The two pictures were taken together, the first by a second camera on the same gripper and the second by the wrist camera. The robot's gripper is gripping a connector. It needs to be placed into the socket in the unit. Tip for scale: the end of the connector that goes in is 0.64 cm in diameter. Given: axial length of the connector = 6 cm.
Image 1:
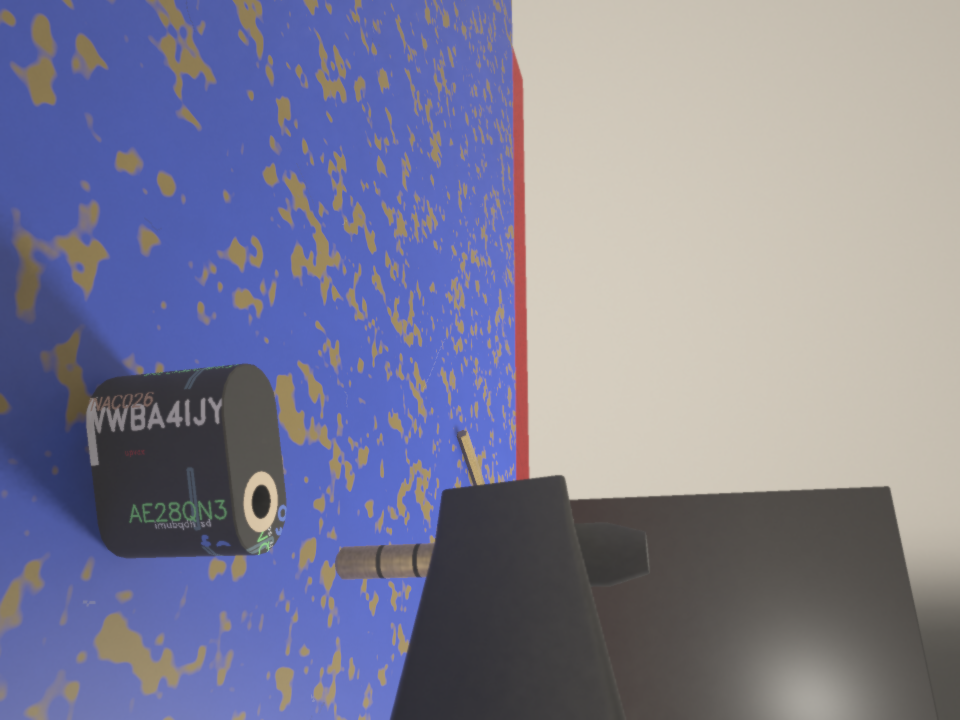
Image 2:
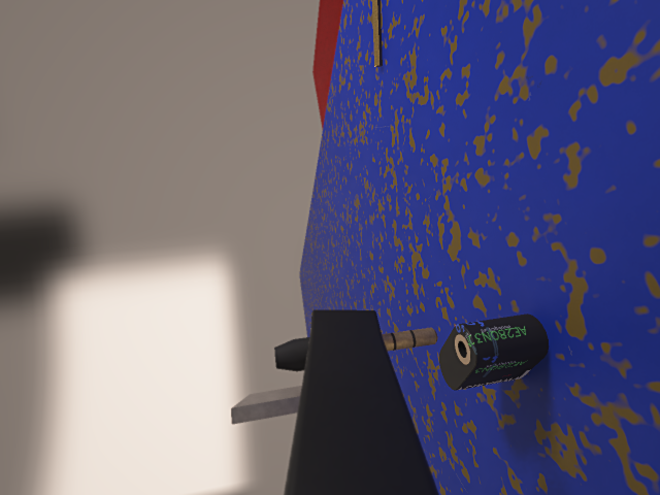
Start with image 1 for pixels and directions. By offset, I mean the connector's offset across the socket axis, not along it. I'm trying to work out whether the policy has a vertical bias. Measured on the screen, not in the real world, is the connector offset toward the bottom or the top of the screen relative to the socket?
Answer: Bottom
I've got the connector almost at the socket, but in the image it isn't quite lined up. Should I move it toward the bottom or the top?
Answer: top
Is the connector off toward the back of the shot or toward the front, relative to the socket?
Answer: Toward the back
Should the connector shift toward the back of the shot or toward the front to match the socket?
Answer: Toward the front
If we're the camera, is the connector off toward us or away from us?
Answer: away from us
